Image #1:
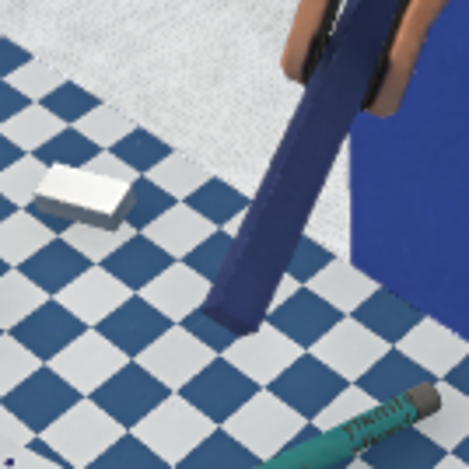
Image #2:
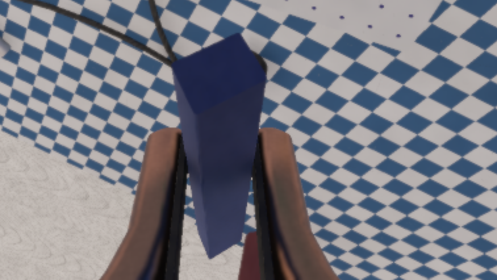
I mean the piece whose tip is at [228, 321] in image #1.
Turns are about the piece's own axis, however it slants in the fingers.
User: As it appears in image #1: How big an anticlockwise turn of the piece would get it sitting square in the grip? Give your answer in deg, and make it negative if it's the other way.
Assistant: 27.3

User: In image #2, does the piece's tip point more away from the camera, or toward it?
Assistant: away

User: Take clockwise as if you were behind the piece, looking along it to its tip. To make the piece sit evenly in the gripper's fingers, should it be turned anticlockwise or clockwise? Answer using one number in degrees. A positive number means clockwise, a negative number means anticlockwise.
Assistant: 27.3

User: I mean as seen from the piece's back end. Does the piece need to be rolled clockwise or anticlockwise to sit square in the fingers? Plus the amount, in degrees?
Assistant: 27.3° clockwise
